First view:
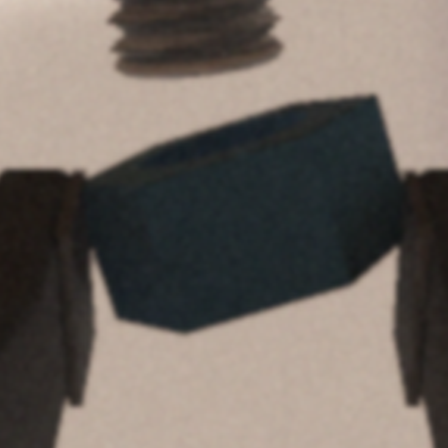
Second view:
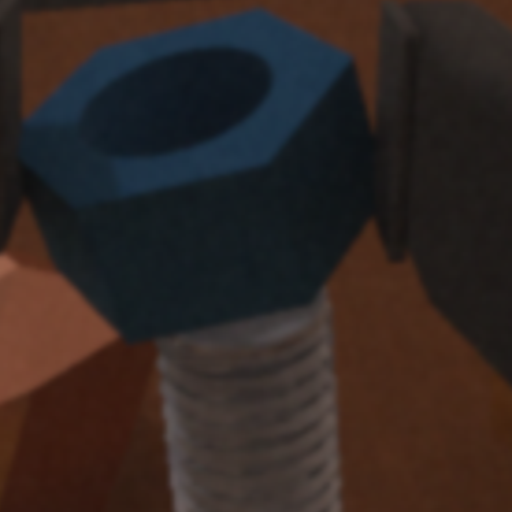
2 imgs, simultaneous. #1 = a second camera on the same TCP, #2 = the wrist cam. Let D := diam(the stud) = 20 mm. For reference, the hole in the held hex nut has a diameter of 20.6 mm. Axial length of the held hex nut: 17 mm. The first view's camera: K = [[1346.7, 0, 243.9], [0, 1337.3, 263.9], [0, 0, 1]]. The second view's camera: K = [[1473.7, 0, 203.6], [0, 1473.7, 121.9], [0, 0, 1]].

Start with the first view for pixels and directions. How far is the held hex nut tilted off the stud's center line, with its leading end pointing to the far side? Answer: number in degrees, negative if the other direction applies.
6
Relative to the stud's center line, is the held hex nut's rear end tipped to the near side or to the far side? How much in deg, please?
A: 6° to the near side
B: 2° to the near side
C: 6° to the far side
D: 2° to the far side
A
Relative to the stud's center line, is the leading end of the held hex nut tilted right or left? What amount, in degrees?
11° left
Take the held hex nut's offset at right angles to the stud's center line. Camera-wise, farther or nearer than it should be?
Nearer
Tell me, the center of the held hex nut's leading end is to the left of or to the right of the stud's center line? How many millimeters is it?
1.7 mm right
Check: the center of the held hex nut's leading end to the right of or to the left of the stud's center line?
right
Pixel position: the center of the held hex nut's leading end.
(222, 139)
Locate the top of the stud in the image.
(199, 63)
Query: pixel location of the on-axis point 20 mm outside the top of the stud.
(217, 229)
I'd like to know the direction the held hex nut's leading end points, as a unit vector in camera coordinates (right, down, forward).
[-0.29, -0.93, -0.22]
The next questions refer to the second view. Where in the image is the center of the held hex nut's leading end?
(219, 233)
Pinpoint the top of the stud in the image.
(241, 297)
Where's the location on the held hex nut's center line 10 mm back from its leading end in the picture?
(193, 156)
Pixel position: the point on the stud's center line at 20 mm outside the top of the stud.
(228, 134)
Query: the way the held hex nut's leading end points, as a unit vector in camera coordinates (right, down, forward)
[0.27, 0.83, 0.49]
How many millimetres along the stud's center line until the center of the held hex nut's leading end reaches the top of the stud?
8.9 mm
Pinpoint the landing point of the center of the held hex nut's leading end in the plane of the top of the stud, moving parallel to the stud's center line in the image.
(225, 304)
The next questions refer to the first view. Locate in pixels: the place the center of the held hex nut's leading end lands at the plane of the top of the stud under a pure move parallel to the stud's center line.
(214, 63)
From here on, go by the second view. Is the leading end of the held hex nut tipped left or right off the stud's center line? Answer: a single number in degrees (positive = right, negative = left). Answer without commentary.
11
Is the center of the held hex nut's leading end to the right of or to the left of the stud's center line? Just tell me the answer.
left
